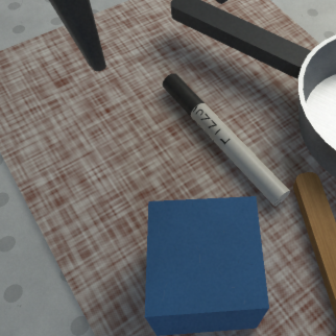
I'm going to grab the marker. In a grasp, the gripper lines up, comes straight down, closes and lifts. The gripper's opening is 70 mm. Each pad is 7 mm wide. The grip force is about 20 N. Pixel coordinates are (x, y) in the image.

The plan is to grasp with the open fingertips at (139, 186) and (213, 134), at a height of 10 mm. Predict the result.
A finger hits the marker on the way in.
